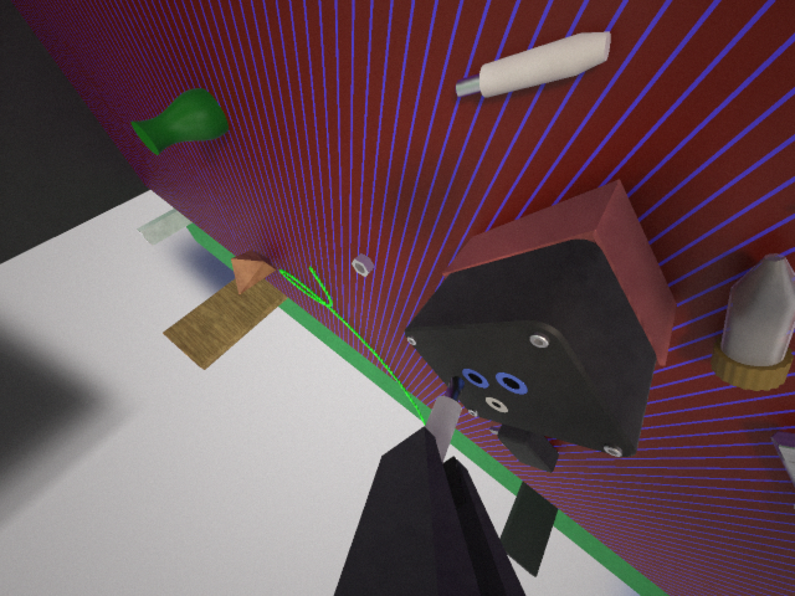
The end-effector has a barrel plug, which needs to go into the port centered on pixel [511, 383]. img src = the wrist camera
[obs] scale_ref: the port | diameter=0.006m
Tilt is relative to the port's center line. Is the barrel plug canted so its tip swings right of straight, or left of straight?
Left
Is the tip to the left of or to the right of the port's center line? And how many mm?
16 mm left
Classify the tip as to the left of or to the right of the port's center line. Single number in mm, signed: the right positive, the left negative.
-16
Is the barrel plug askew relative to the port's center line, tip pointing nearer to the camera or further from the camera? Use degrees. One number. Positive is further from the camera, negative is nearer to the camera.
7
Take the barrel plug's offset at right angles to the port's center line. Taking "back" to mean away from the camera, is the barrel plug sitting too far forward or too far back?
too far back
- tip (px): (458, 379)
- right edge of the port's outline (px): (519, 388)
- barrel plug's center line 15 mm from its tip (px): (445, 413)
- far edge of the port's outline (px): (508, 386)
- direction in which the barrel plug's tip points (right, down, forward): [0.45, -0.64, 0.62]
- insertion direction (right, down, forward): [0.58, -0.66, 0.47]
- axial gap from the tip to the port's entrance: 3 mm
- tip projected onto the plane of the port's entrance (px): (462, 373)
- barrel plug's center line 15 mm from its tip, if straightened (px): (438, 412)
